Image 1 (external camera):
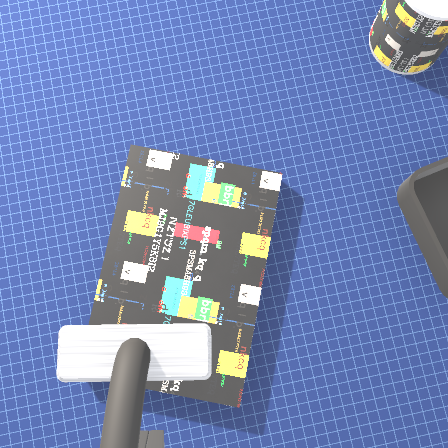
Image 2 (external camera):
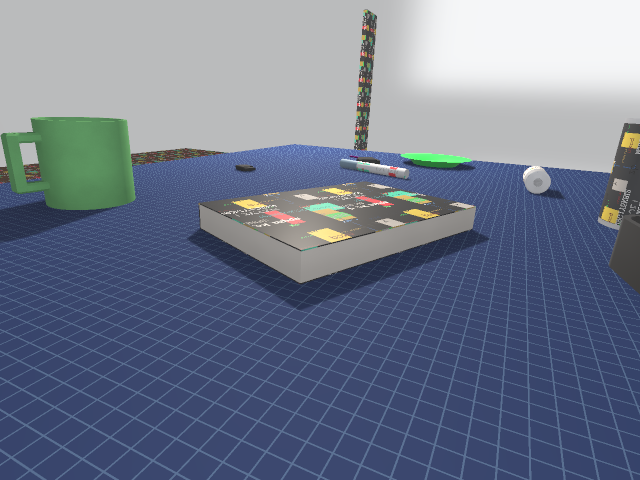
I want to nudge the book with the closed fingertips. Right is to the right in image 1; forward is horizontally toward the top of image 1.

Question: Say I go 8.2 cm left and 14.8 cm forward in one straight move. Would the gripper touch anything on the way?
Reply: No
